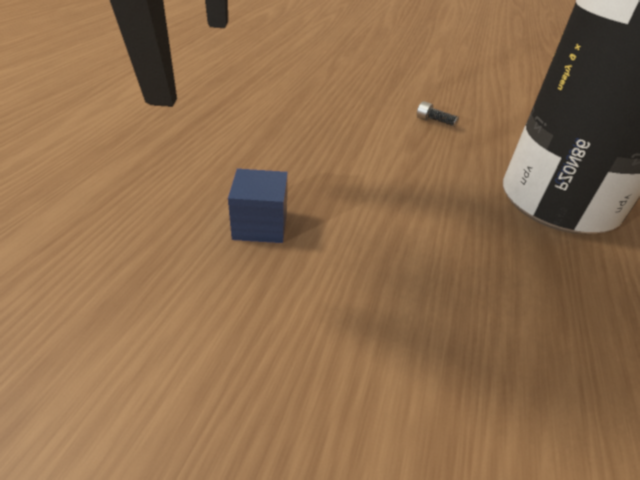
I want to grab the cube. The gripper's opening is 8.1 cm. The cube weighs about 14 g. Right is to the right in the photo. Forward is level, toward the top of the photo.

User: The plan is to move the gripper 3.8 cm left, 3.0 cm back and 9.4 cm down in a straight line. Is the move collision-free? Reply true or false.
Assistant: false
